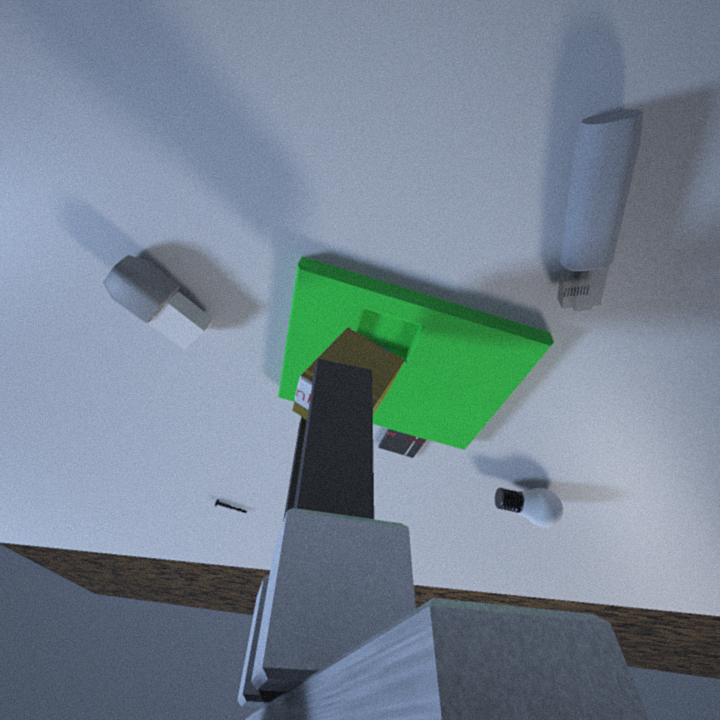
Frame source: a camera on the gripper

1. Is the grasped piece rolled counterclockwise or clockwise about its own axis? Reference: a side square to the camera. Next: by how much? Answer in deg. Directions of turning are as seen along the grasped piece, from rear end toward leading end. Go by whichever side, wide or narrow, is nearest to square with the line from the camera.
Counterclockwise, 10.7 deg
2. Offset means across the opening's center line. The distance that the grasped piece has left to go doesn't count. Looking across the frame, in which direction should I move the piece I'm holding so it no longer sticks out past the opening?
To the right.
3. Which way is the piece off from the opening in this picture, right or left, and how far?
Left, 4.7 mm
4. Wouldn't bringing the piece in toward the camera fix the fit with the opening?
No
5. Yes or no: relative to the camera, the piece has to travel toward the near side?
No
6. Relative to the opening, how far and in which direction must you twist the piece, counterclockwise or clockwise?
Twist it 2.0° counterclockwise.
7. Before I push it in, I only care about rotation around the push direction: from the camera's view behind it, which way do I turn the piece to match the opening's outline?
Counterclockwise
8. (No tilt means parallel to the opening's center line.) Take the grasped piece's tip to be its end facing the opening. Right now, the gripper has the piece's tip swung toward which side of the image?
Right
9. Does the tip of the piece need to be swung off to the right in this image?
No.
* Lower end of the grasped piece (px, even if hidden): (369, 359)
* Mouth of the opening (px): (386, 336)
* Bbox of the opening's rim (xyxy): [352, 310, 422, 360]
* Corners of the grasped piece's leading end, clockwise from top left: (349, 327), (403, 359), (387, 389), (338, 359)
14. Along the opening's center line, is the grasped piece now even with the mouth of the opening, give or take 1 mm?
No
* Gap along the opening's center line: 18.1 mm
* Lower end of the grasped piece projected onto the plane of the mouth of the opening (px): (375, 329)
